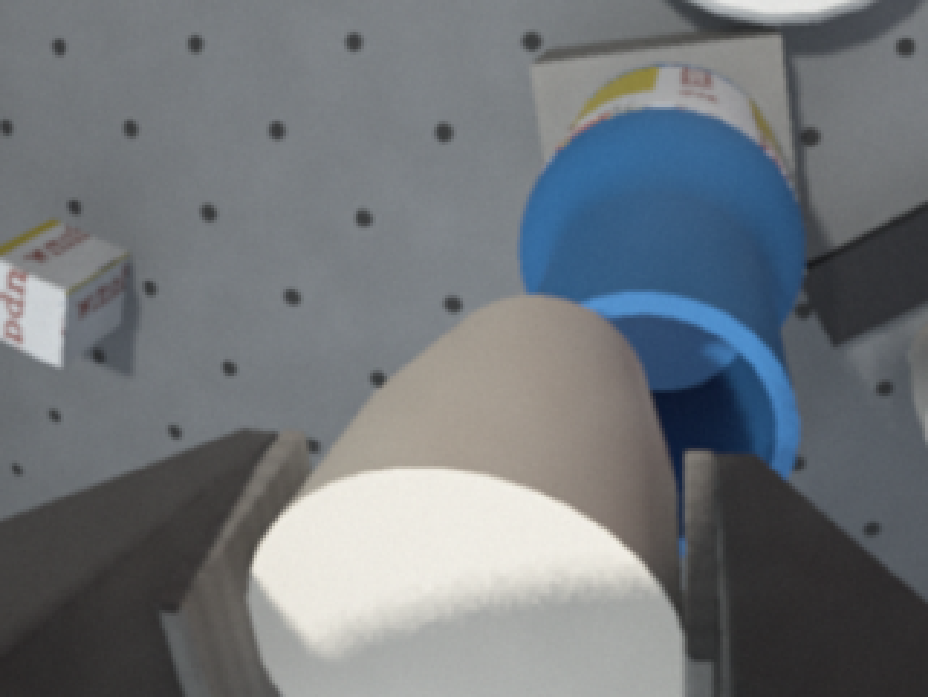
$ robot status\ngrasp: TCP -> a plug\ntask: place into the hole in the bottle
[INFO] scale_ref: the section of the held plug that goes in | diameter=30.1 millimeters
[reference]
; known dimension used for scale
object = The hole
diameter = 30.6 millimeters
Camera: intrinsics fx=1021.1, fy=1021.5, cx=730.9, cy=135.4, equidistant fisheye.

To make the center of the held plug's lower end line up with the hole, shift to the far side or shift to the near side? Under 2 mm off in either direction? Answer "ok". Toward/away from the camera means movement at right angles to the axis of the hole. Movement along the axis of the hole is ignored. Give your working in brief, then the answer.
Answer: Leading end at (540, 395), hole at (644, 435)
Gap along the axis ≈ 7.3 mm
Pushed straight in, it lands at (549, 367)
Its miss has a component of 47.5 px to the near side
Scale that way ≈ 7.68 px/mm
Offset = 47.5 / 7.68 = 6.2 mm
Final answer: far side
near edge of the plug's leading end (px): (557, 297)
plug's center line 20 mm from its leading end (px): (510, 492)
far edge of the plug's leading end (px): (525, 484)
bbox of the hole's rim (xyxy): [515, 314, 776, 542]
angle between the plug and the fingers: 0°
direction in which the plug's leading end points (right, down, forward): [-0.03, -0.20, 0.98]
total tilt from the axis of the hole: 0°
